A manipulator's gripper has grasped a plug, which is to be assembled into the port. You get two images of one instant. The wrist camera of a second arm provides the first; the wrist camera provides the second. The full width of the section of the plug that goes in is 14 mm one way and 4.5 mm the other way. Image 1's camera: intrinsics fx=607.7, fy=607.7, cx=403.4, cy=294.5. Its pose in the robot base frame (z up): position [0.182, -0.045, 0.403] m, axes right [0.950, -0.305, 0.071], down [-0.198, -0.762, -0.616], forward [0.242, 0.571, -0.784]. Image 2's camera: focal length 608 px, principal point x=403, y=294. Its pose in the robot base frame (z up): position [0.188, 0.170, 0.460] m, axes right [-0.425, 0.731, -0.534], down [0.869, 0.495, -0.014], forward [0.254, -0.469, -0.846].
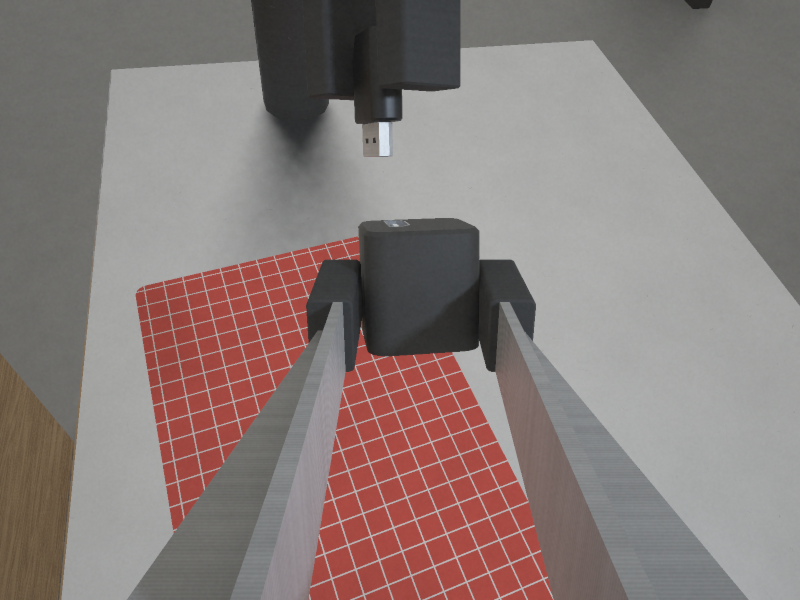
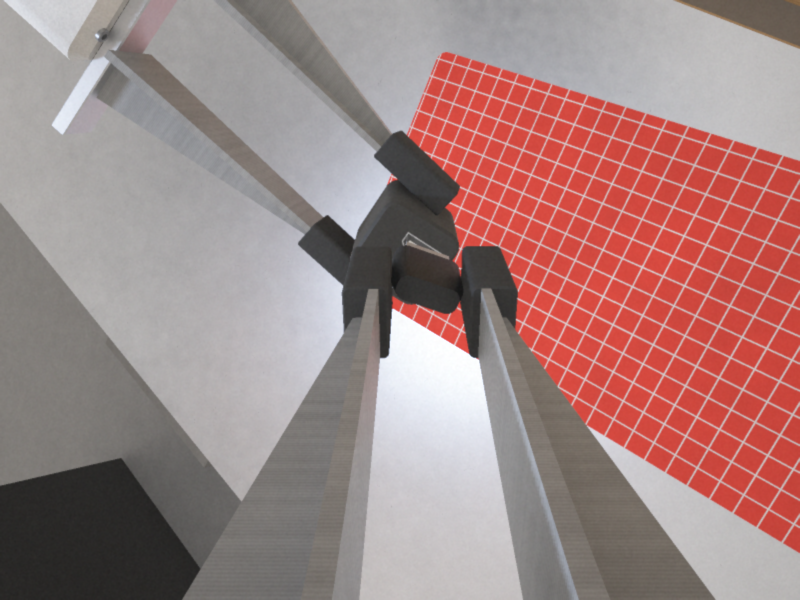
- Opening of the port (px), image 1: x=396, y=223
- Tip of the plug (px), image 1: x=379, y=156
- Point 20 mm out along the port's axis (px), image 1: x=395, y=150
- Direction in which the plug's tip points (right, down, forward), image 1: [0.02, 0.97, 0.23]
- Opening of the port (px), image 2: x=422, y=251
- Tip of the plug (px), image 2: x=425, y=255
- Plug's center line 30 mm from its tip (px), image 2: x=427, y=292
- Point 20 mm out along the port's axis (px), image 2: x=423, y=272
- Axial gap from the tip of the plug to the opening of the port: 18.5 mm
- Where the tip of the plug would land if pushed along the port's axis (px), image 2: x=424, y=236
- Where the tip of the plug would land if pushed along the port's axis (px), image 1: x=381, y=224

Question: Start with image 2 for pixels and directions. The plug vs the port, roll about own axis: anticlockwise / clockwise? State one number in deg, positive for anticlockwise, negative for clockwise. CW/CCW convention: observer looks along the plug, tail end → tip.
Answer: 14

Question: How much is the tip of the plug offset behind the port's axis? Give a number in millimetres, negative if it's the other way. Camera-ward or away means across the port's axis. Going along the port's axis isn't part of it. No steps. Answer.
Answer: -5.1

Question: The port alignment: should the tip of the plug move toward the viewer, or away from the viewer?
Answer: Away
